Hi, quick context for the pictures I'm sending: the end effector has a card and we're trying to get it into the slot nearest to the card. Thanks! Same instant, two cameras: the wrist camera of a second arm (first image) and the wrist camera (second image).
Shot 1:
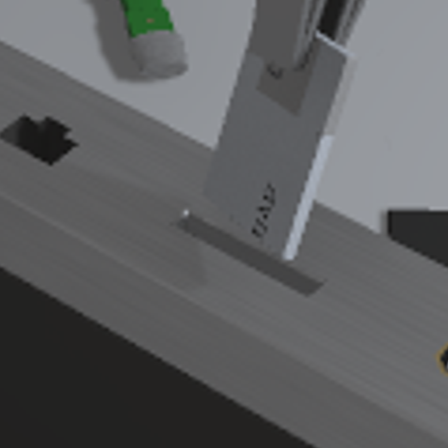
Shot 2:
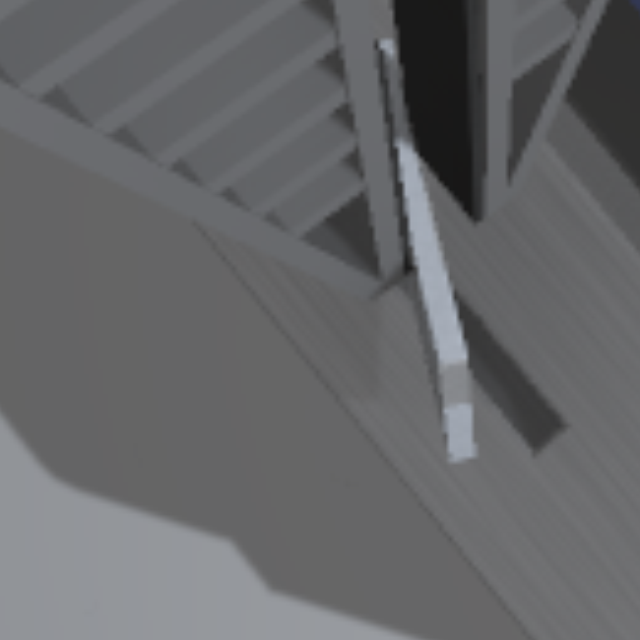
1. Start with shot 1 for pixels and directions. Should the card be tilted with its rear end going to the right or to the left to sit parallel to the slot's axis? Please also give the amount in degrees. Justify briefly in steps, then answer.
Leading end at (245, 226)
20 mm back along its center line: (284, 104)
If it were straight, that would be at (250, 125)
The difference has a component of 33.2 px to the right
At about 6.77 px/mm, that's 33.2 / 6.77 = 4.9 mm
Its rear end leans asin(4.9 / 20) = 14° that way, so its leading end points to the left
Answer: Left, 14°
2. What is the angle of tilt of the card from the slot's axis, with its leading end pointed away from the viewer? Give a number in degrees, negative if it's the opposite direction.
-24
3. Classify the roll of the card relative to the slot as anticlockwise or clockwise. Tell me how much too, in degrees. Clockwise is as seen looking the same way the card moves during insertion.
Clockwise, 25°
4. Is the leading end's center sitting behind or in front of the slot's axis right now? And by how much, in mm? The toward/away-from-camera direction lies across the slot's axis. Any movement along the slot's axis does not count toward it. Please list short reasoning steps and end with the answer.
Shot 1: leading end at (245, 226), slot at (246, 251)
Shot 2: leading end at (430, 326), slot at (454, 326)
Let g be the gap along the axis, d the offset away from shot 1's camera, and s the offset to the right in shot 1
s ≈ -0.3 mm
In shot 1 it looks 3.8 mm out along the axis: 0.73 g + 0.68 d = 3.8
In shot 2 it looks -0.3 mm across the axis (down is positive): -0.92 d + 0.39 s = -0.3
Solving: g = 5.0 mm, d = 0.2 mm
Answer: Behind, 0.2 mm
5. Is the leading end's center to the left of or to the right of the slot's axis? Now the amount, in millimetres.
Left, 0.3 mm
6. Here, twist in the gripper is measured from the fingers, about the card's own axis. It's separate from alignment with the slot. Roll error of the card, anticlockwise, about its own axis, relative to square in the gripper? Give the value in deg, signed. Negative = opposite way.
-25
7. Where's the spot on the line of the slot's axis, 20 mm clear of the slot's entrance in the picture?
(251, 152)
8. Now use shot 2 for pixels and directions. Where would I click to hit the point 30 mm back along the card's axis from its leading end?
(415, 209)
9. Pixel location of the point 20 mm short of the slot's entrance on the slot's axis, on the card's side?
(359, 340)
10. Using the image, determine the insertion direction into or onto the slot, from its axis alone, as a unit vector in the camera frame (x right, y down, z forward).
[0.28, -0.16, 0.95]
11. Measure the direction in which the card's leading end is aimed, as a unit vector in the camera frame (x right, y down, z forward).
[-0.07, 0.16, 0.98]
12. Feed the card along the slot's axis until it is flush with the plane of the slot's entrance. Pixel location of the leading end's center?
(452, 323)
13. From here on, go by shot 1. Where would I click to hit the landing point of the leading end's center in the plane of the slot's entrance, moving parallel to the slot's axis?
(244, 250)
